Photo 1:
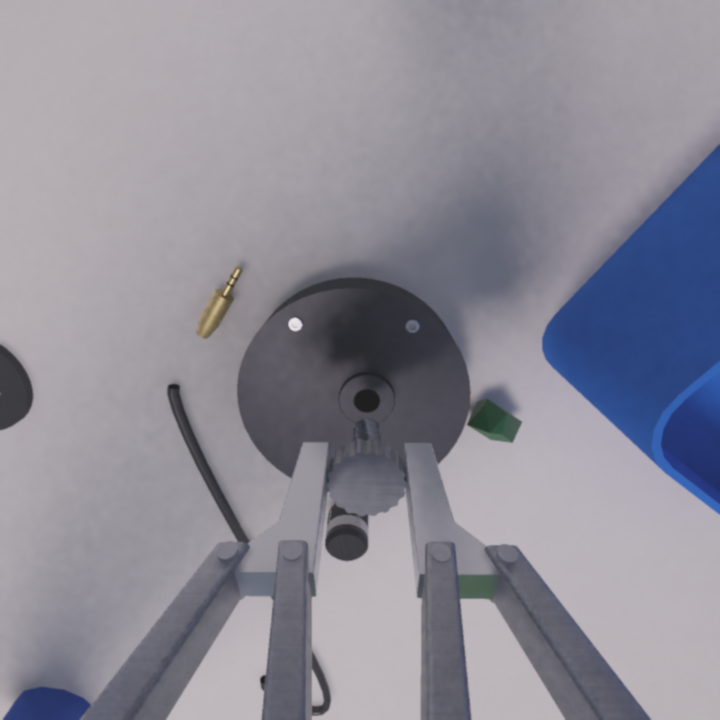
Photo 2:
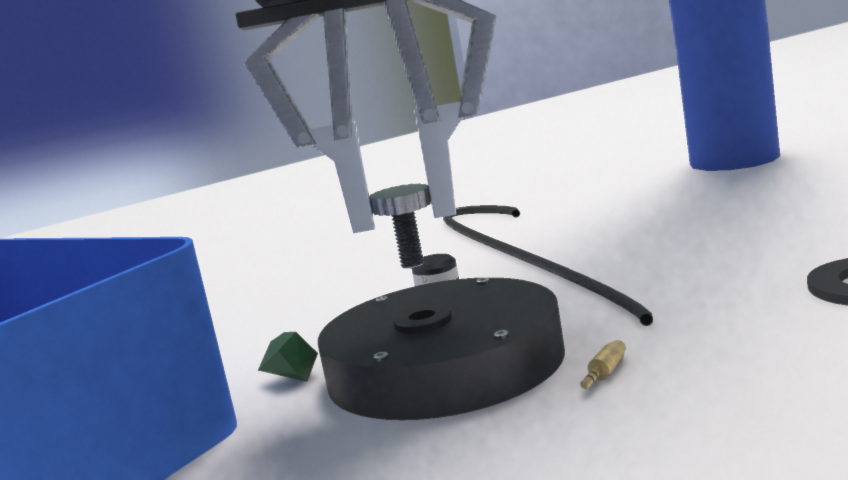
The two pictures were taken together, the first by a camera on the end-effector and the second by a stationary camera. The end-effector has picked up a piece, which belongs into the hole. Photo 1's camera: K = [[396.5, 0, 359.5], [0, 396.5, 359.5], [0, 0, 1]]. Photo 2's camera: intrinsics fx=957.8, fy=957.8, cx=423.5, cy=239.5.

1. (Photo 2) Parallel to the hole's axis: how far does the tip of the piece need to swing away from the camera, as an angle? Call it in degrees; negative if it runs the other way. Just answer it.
0

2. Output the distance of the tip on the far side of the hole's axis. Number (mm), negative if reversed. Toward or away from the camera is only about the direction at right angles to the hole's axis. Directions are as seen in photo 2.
-0.2
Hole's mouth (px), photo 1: [366, 401]
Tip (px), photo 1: [366, 428]
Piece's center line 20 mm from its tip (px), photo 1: [366, 462]
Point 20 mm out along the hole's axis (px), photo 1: [366, 426]
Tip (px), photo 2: [412, 265]
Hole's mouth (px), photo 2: [421, 314]
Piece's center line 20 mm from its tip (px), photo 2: [403, 217]
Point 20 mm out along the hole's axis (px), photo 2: [413, 268]
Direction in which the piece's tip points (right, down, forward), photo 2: [0.17, 0.95, 0.25]
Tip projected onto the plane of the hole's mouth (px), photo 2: [421, 315]
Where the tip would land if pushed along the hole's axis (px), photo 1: [366, 400]
